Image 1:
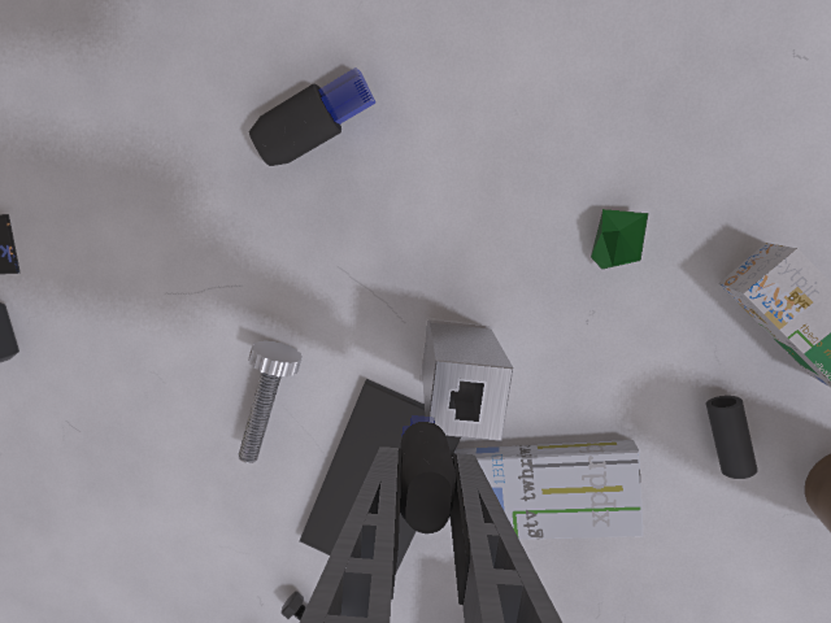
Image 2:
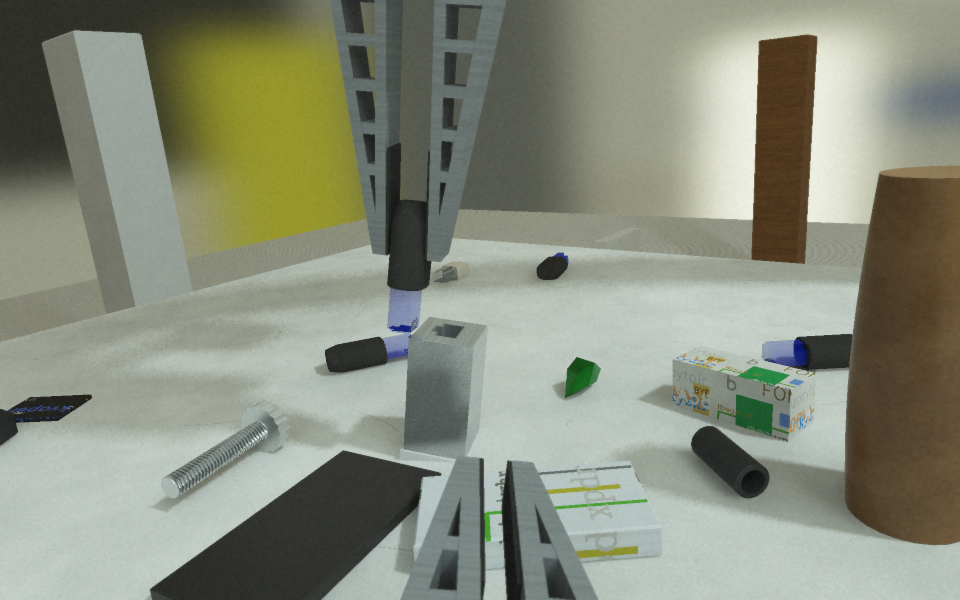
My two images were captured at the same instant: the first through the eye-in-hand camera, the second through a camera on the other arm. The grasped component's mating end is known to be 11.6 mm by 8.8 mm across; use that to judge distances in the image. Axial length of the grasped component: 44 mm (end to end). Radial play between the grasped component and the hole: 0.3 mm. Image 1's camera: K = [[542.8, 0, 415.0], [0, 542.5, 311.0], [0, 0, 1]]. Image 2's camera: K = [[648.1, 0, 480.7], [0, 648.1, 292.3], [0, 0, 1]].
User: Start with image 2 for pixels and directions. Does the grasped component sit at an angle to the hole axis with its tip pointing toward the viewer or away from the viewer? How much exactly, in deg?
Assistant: toward, 7°
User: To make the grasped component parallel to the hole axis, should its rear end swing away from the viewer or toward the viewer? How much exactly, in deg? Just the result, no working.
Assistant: toward, 7°
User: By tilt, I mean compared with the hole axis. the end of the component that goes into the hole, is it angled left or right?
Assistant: left
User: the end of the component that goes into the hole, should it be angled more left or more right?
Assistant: right
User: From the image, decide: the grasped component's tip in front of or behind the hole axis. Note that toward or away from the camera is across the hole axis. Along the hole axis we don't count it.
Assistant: in front
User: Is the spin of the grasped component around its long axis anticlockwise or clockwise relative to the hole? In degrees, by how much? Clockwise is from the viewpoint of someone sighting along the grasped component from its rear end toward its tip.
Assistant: anticlockwise, 1°
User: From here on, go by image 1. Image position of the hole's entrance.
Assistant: (469, 401)
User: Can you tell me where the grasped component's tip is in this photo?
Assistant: (420, 434)
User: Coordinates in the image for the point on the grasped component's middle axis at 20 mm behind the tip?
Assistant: (423, 461)
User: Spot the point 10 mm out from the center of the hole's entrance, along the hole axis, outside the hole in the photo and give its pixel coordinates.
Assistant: (473, 415)
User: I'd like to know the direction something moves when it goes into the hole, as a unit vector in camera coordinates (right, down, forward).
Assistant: [-0.01, -0.23, 0.97]
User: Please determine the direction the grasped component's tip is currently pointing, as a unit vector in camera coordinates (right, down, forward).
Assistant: [-0.03, -0.11, 0.99]
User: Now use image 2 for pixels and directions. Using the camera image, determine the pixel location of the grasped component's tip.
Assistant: (404, 329)
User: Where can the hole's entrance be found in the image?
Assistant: (450, 331)
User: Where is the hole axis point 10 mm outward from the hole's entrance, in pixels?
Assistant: (451, 304)
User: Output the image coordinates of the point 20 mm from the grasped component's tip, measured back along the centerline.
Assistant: (409, 271)
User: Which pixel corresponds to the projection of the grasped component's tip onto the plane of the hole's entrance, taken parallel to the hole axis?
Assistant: (404, 335)
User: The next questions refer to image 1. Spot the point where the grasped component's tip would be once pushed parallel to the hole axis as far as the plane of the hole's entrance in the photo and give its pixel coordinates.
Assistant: (420, 431)
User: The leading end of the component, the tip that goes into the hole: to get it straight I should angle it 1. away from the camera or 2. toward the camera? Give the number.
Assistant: 2
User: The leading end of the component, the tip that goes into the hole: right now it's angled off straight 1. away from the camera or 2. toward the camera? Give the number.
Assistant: 1
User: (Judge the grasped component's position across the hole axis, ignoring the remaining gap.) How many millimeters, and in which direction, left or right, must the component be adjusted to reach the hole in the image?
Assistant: 15.7 mm, right
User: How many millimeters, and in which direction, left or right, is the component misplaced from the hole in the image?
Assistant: 15.7 mm, left
